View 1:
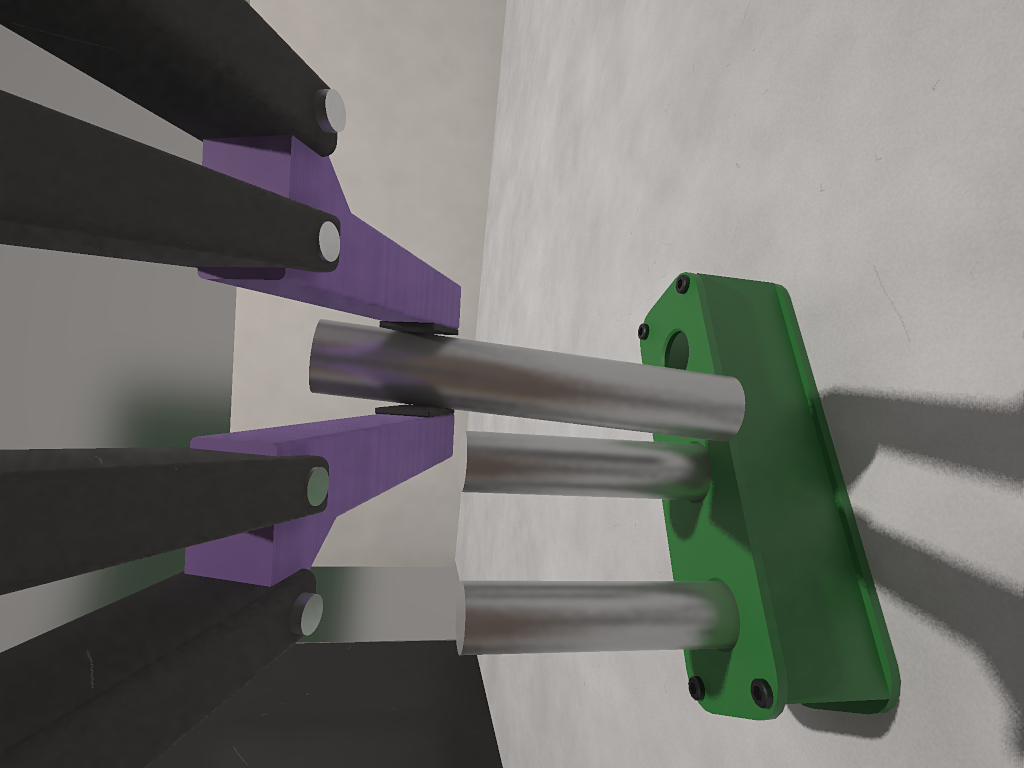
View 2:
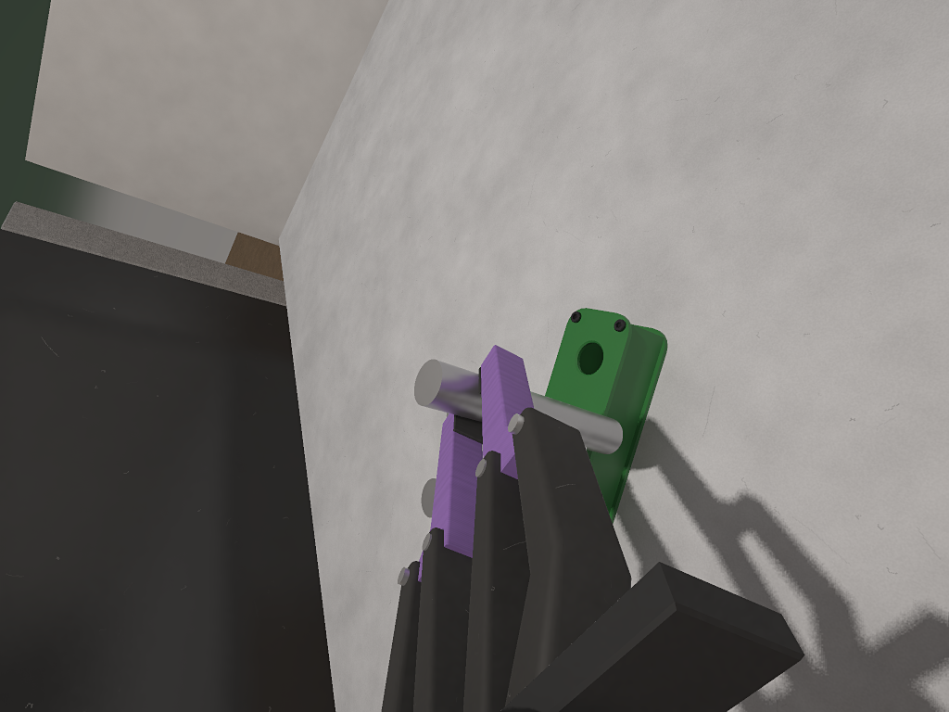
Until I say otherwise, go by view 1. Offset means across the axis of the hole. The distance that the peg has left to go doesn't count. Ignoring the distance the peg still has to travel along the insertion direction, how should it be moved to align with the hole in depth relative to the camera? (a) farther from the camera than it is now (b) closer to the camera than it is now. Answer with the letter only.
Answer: a

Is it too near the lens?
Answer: Yes

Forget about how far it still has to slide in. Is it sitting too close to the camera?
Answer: Yes

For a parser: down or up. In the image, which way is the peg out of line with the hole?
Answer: down

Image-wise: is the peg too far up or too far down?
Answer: Too far down

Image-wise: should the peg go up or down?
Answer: Up

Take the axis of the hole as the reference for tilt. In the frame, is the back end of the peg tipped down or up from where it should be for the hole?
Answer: up

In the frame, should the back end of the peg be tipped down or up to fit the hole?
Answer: down

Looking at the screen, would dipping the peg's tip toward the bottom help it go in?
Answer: No

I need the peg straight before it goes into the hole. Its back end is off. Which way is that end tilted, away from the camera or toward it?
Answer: Away from the camera.

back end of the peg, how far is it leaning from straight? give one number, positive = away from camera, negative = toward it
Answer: +2°
